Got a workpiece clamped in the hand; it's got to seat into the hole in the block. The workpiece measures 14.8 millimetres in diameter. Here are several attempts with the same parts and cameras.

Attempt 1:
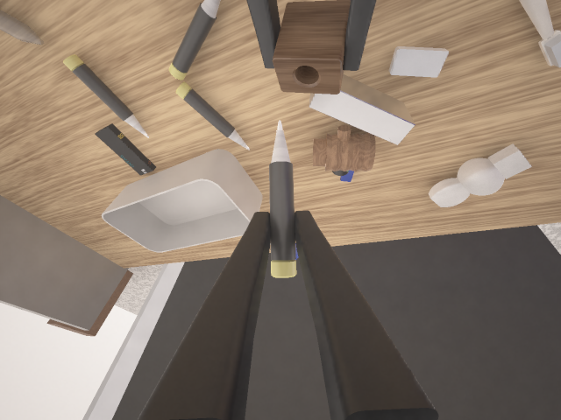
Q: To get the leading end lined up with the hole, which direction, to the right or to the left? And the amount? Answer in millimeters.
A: 10.5 mm right

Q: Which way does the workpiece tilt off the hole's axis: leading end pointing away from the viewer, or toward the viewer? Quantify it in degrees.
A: 1 deg toward

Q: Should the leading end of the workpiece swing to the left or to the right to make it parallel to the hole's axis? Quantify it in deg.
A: 13 deg right
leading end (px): [279, 120]
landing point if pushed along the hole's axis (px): [289, 80]
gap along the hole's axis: 30.0 mm

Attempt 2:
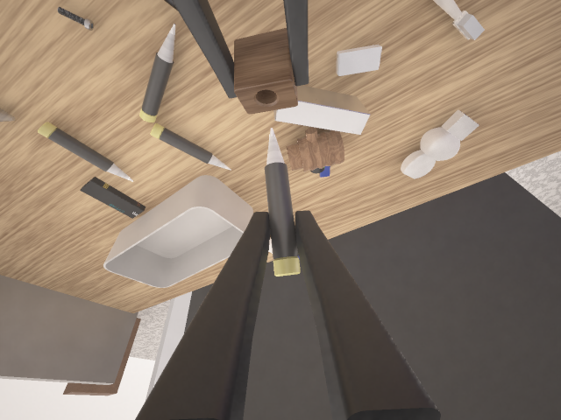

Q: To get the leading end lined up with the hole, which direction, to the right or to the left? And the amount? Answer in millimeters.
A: 2.7 mm left

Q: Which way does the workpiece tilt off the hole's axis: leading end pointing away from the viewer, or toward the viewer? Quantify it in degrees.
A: 4 deg away

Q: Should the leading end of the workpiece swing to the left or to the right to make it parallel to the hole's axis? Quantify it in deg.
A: 3 deg right
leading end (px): [271, 128]
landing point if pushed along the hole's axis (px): [270, 92]
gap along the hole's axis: 27.9 mm

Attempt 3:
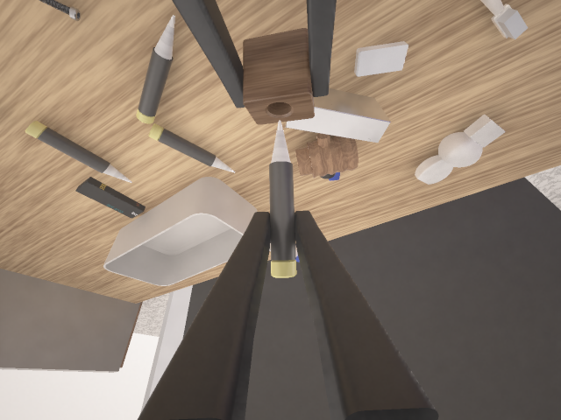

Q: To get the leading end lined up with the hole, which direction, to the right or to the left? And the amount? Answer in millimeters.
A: 0.0 mm

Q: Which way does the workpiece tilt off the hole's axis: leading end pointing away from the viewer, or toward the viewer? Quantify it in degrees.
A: 0 deg

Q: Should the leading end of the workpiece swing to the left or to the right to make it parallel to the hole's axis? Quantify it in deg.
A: 0 deg
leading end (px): [279, 120]
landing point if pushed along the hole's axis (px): [279, 110]
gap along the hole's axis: 7.0 mm

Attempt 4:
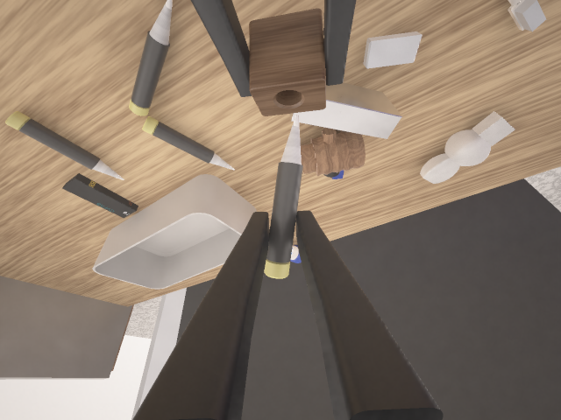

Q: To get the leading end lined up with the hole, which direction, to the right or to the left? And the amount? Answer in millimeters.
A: 4.7 mm left

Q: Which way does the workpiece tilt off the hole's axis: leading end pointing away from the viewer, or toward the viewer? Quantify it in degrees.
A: 10 deg toward

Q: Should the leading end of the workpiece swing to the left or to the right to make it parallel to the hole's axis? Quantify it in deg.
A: 10 deg left
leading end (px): [297, 114]
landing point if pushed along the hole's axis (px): [296, 101]
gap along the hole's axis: 8.3 mm

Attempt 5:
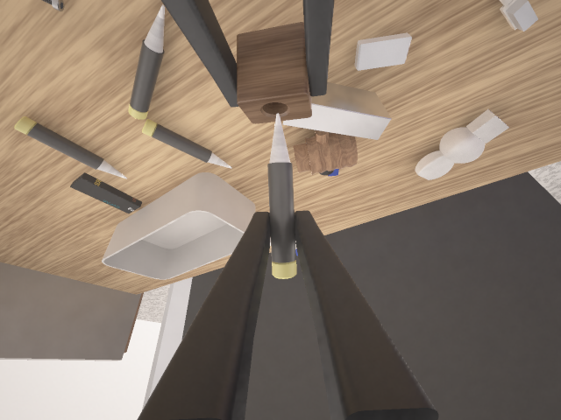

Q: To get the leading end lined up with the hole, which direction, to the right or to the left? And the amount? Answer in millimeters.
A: 1.4 mm left

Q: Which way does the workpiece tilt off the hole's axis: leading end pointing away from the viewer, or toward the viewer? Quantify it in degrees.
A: 7 deg toward

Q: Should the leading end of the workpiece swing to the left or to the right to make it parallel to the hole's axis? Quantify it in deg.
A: 1 deg right
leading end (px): [277, 113]
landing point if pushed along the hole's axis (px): [277, 105]
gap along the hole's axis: 5.4 mm

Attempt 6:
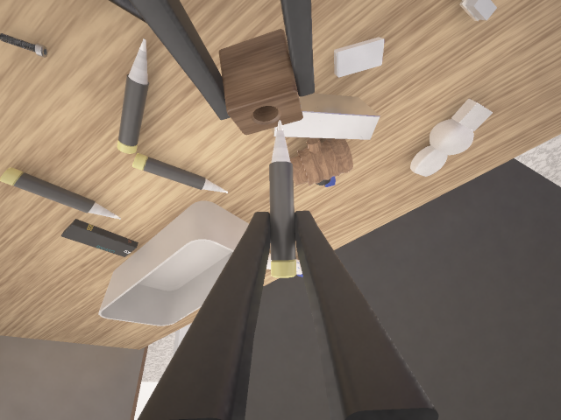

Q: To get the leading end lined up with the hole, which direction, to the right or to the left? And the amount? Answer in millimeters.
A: 7.7 mm left

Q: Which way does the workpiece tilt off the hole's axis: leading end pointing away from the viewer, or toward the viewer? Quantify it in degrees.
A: 4 deg toward

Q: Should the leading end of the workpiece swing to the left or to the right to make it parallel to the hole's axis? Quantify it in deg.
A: 9 deg left
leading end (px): [279, 120]
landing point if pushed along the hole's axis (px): [279, 120]
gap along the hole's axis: 0.3 mm

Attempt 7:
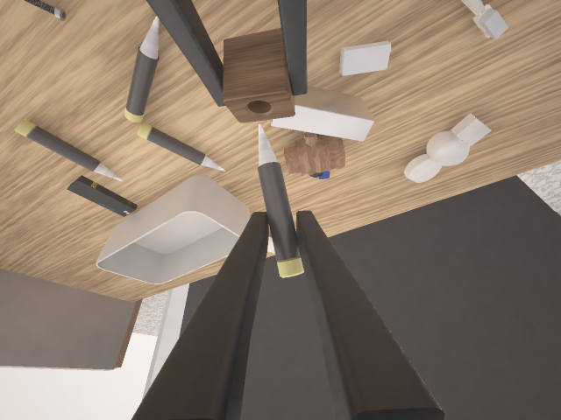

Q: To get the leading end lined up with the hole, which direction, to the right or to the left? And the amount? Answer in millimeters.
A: 0.1 mm right

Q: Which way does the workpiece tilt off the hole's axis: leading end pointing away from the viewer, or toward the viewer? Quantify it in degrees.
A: 3 deg away

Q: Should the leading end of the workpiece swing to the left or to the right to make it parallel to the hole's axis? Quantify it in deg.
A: 11 deg right
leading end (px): [259, 124]
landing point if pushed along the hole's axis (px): [259, 109]
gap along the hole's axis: 10.9 mm
